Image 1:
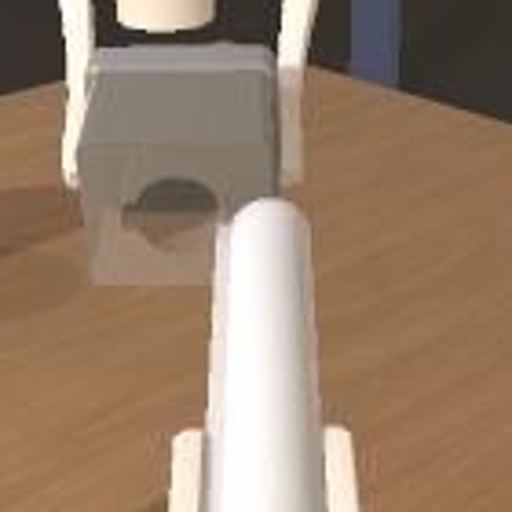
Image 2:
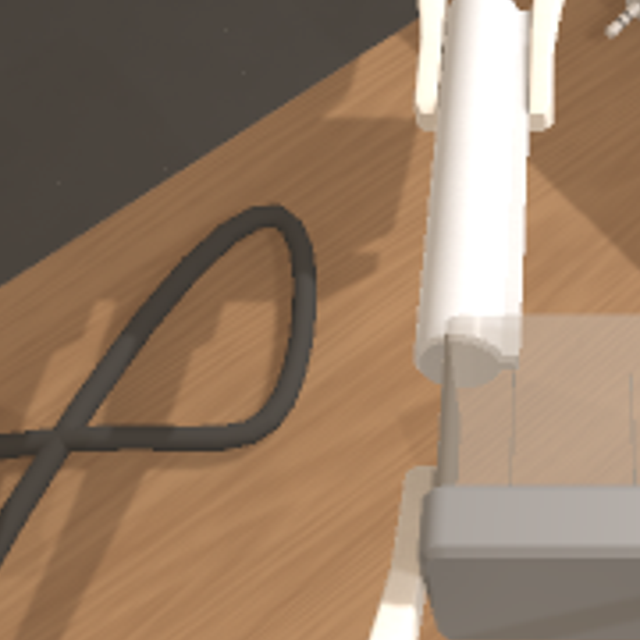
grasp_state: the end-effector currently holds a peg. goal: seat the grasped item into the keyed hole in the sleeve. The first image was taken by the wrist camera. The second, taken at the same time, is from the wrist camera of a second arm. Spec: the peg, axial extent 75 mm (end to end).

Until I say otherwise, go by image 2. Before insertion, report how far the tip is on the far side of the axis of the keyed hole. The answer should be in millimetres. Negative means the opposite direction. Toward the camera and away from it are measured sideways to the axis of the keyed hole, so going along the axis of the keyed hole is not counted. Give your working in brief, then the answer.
Image 2: tip at (458, 365), keyed hole at (564, 373)
Image 1: tip at (269, 230), keyed hole at (178, 216)
Let g be the gap along the axis, d the offset away from image 2's camera, and s the offset to the right in image 2
s ≈ -14.6 mm
In image 2 it looks 1.0 mm out along the axis: 0.83 g - 0.55 d - 0.03 s = 1.0
In image 1 it looks 0.6 mm out along the axis: 0.52 g + 0.84 d + 0.17 s = 0.6
Solving: g = 2.2 mm, d = 2.3 mm
Final answer: 2.3
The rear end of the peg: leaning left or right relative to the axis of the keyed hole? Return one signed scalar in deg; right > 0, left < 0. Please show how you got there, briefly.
Tip at (458, 365)
50 mm back along its center line: (476, 115)
If it were straight, that would be at (473, 108)
The difference has a component of 3.2 px right
At about 6.17 px/mm, that's 3.2 / 6.17 = 0.5 mm
Its rear end leans asin(0.5 / 50) = 1° that way, so its tip points left
Final answer: 1
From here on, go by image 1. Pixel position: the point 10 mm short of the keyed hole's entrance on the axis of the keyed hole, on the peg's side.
(174, 250)
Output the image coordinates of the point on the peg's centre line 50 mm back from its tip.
(272, 447)
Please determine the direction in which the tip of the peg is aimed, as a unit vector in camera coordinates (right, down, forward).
[-0.02, -0.65, 0.76]
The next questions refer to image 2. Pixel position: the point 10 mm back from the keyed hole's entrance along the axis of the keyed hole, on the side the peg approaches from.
(564, 314)
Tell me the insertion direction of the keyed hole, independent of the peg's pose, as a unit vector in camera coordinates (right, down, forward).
[0.00, 0.86, -0.50]
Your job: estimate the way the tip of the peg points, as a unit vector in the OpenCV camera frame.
[-0.01, 0.85, -0.53]
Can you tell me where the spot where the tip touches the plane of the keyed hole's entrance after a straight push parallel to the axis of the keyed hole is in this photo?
(458, 378)
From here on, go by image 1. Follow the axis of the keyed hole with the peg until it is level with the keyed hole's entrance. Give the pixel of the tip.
(269, 223)
